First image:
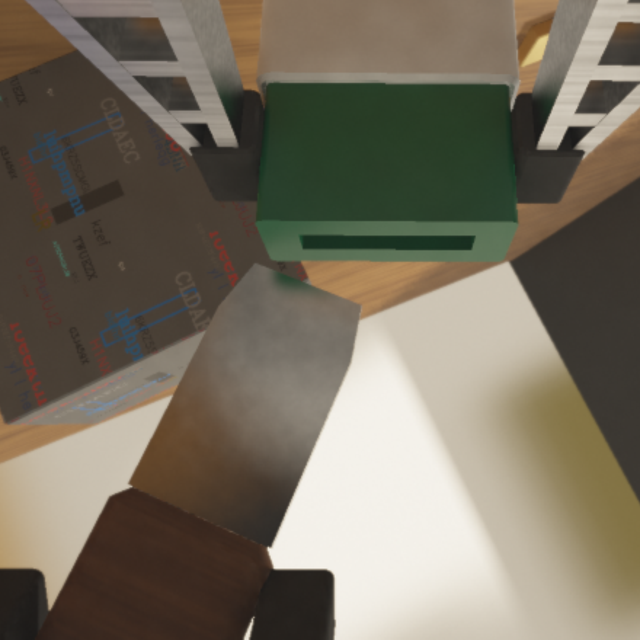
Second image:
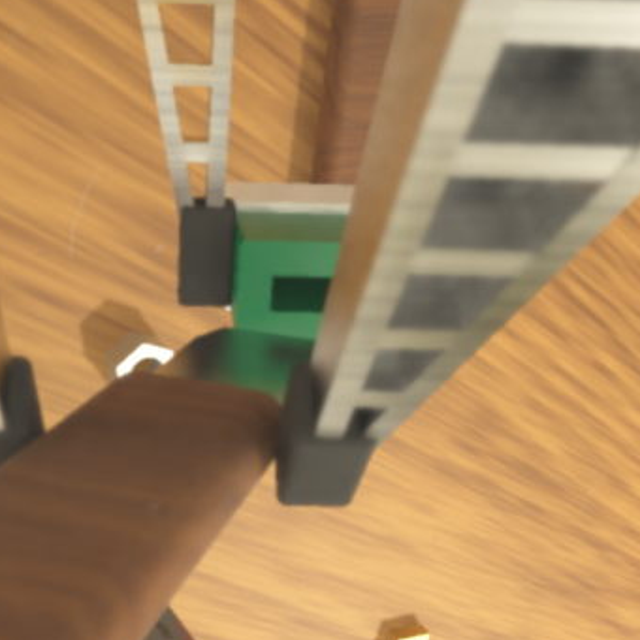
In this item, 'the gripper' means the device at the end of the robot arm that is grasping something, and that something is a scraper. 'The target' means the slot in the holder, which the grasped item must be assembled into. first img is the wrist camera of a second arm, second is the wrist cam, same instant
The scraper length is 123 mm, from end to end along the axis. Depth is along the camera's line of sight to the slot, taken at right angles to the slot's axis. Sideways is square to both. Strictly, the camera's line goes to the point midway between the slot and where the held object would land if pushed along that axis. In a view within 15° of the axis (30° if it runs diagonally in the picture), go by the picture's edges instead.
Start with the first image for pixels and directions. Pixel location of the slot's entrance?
[387, 242]

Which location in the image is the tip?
[308, 284]

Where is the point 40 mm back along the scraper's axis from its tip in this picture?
[176, 565]

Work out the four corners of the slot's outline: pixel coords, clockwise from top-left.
[298, 235], [475, 235], [471, 250], [302, 249]

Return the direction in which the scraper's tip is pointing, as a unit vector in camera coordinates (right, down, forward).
[0.37, -0.85, 0.38]

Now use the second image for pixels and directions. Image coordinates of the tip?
[276, 337]

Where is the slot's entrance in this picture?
[348, 295]

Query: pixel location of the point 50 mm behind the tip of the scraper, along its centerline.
[152, 460]

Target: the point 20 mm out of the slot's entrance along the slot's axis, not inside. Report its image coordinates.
[371, 336]

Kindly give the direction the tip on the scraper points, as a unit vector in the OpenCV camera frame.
[0.35, -0.43, 0.83]

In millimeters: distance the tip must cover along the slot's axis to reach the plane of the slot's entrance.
4.6 mm

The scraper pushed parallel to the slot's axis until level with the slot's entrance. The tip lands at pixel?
[273, 327]

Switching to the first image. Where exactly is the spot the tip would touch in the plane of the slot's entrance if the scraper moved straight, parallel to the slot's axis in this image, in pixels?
[309, 255]

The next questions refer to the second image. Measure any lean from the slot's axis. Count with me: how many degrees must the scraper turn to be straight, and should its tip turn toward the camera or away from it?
10.7 degrees, toward the camera.

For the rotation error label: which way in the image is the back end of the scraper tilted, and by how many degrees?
Left, 19.1°

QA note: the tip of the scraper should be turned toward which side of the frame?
Left

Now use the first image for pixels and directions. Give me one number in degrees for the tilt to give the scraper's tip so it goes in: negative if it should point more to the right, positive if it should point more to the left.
+21.8°
